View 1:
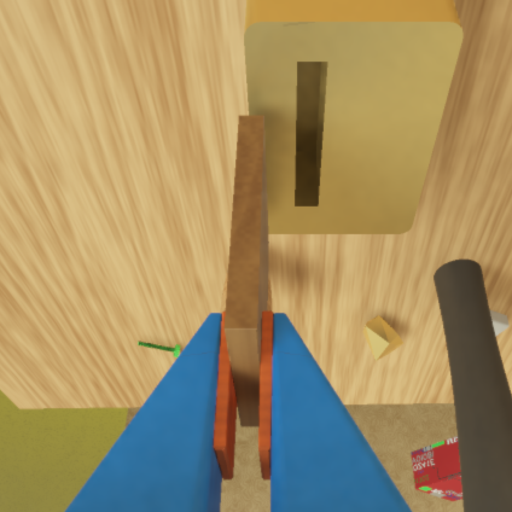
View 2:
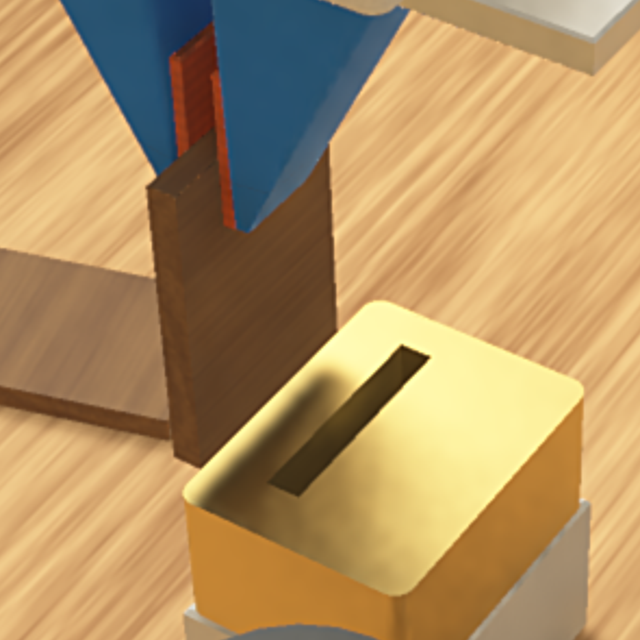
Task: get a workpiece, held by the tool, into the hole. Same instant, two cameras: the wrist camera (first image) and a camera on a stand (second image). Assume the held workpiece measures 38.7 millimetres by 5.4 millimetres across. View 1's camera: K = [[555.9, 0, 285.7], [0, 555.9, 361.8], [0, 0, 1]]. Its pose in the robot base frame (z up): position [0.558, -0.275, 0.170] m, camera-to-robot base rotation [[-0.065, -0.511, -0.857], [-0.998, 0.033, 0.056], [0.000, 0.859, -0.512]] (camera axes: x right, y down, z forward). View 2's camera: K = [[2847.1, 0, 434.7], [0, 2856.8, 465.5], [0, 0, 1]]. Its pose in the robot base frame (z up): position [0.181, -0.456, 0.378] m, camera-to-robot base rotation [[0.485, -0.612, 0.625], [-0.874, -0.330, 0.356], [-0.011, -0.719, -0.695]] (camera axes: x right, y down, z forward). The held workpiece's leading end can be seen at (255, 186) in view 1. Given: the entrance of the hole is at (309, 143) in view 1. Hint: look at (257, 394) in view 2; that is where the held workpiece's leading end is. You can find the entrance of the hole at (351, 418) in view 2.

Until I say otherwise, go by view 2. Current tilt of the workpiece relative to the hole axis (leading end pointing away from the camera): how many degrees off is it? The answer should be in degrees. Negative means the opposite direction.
0
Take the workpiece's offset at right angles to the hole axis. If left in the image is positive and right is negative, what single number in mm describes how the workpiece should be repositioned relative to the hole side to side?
-15.0 mm
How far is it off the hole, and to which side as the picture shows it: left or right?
15.0 mm to the left
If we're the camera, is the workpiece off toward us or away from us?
away from us
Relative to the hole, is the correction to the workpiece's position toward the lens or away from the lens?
Toward the lens
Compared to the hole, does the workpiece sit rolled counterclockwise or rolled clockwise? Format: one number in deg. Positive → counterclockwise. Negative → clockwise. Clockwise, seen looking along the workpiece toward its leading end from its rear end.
0
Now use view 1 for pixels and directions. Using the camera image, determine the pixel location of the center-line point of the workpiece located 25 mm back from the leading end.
(252, 265)
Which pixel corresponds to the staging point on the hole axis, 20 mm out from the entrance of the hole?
(311, 204)
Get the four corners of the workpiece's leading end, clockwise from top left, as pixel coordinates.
(238, 114), (264, 114), (269, 241), (249, 241)
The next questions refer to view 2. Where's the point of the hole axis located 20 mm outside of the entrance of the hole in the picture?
(347, 326)
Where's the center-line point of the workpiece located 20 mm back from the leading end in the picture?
(250, 301)
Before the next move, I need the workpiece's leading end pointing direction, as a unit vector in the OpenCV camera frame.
[0.01, 0.72, 0.69]
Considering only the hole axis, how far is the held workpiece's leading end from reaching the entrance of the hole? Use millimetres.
5.3 mm
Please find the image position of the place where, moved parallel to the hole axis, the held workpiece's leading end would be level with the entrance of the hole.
(259, 418)
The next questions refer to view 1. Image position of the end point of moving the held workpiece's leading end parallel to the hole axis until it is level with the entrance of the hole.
(256, 171)
